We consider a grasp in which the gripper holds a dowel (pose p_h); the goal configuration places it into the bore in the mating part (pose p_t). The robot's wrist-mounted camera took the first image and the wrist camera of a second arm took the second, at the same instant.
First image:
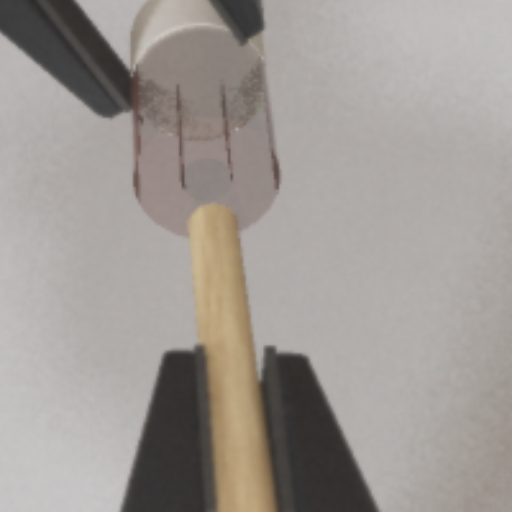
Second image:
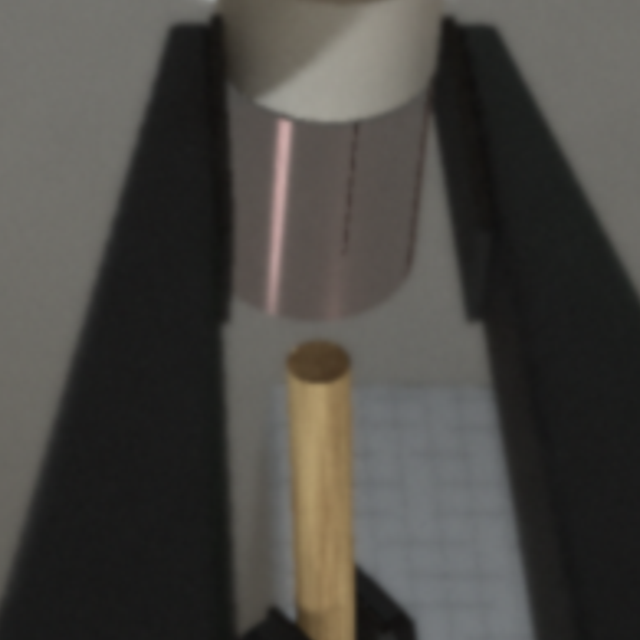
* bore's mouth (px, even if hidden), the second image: (309,245)
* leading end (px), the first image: (212,224)
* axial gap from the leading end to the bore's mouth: 8.6 mm
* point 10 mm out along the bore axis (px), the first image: (212,250)
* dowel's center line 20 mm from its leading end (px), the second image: (323,581)
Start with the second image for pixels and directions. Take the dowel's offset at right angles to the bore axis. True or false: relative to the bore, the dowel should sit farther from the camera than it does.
True
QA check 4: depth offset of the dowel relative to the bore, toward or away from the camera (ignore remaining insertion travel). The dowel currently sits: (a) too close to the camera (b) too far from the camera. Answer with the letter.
a
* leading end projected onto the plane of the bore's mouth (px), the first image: (208,164)
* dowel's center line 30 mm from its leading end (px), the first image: (237,444)
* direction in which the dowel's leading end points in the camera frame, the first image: [-0.06, -0.52, 0.85]
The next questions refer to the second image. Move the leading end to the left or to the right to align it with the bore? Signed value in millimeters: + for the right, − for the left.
-1.1
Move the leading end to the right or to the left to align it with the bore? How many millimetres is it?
left, 1.1 mm
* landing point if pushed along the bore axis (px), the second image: (327,259)
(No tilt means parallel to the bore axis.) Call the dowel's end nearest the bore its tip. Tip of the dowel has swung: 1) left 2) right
1
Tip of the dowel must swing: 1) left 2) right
2
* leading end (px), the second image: (318,358)
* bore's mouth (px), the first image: (206,179)
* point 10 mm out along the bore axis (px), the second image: (301,359)
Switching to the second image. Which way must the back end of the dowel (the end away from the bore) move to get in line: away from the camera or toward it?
Away from the camera
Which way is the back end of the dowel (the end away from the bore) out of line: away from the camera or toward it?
Toward it
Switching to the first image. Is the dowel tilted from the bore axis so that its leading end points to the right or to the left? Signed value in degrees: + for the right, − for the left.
-1
